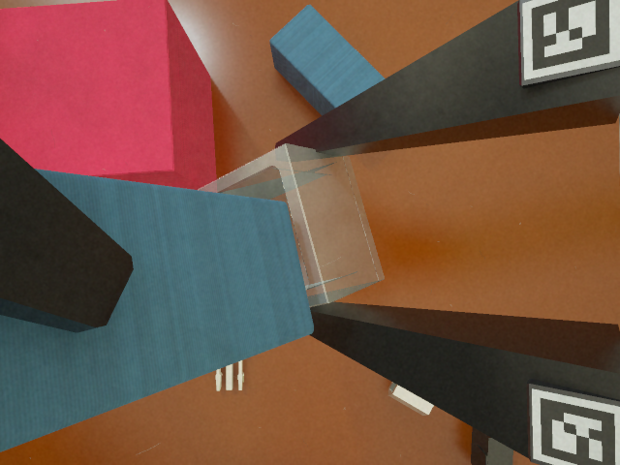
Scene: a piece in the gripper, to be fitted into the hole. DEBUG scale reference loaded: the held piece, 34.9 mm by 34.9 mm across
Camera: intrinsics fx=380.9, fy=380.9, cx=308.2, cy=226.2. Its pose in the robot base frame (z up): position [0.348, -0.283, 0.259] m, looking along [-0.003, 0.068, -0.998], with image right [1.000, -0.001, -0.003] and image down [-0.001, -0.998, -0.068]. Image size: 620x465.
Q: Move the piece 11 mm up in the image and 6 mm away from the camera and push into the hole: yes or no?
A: No. Swing the piece's back end 5° down in the image, pivoting on its tip. Then make that move, and push it straight in.
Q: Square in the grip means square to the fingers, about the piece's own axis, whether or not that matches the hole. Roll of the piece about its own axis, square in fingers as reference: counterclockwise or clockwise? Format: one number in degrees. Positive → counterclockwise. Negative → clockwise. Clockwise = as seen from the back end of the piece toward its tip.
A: 0
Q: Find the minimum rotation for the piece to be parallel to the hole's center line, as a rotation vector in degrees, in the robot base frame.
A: [4, 0, 3]
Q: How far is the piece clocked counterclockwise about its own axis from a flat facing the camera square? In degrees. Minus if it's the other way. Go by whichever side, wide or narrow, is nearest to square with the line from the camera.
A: +6
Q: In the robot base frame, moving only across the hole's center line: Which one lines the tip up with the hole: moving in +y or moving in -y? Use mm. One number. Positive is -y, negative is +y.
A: -9
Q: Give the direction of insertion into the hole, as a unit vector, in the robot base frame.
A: [0.55, 0.11, -0.83]
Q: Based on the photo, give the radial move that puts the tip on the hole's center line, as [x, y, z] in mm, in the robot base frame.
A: [-7.0, 9.4, -3.4]
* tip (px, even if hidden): (253, 278)
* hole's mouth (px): (247, 242)
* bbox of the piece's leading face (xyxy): [205, 205, 313, 343]
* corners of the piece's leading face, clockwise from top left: (205, 237), (286, 205), (313, 328), (224, 343)
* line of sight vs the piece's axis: 42°
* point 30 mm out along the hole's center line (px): (161, 254)
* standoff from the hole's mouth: 7 mm
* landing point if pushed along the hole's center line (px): (268, 274)
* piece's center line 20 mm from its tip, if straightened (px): (196, 292)
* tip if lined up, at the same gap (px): (231, 244)
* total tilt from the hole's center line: 5°
